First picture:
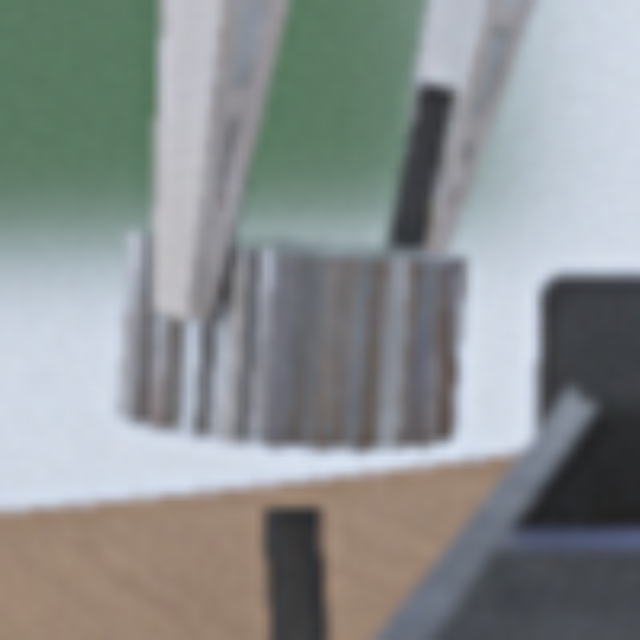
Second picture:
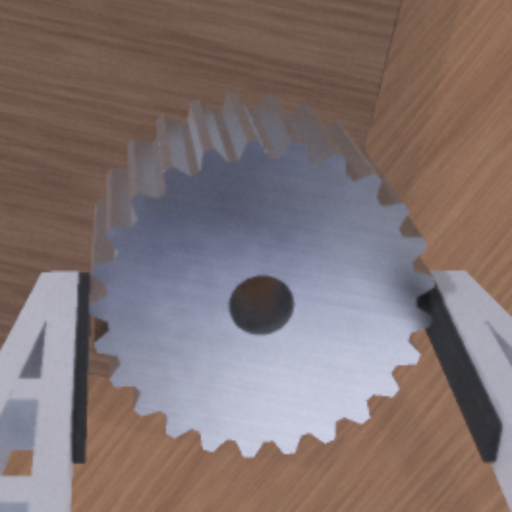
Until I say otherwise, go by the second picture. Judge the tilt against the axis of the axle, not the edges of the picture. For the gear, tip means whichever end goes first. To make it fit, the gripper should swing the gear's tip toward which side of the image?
Right
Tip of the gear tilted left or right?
Left
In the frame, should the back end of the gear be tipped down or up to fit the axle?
up
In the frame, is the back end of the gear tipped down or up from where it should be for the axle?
down
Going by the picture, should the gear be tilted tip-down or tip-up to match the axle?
tip-down
